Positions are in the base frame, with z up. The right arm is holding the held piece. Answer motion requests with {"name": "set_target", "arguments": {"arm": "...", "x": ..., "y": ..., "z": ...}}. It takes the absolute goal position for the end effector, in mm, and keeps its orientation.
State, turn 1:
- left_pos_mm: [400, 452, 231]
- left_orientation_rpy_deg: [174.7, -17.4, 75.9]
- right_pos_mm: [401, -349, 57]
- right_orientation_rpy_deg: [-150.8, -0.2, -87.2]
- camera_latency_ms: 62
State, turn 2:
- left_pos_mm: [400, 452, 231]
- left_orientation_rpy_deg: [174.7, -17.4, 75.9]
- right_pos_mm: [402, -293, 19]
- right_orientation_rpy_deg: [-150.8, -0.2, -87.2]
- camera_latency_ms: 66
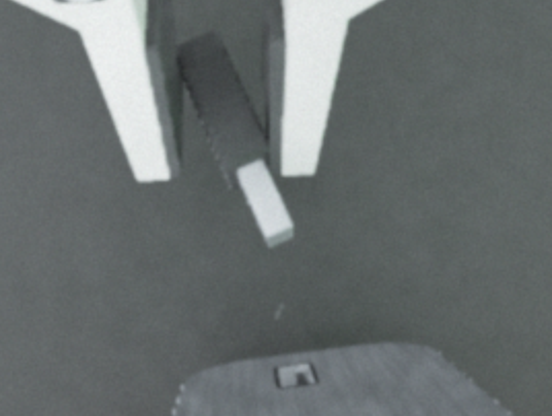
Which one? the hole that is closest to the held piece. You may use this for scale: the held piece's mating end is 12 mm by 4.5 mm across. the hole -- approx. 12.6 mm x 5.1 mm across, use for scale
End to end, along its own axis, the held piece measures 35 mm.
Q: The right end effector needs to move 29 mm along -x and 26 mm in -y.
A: {"name": "set_target", "arguments": {"arm": "right", "x": 373, "y": -319, "z": 19}}
